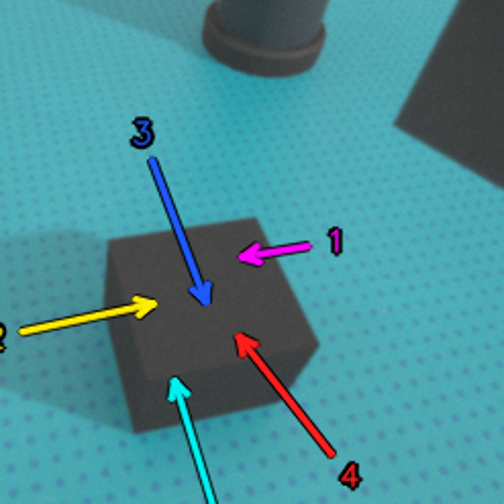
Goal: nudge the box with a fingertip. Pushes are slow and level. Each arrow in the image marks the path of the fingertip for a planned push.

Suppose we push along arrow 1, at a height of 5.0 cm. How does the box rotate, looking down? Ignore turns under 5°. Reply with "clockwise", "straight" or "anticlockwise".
anticlockwise
